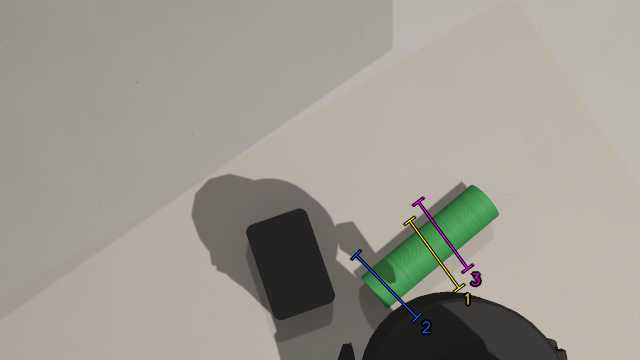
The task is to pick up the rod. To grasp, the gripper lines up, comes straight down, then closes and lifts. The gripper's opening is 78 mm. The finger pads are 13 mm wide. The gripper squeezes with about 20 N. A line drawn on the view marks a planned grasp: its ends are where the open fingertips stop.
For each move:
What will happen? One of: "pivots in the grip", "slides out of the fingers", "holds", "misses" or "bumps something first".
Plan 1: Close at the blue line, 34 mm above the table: slides out of the fingers
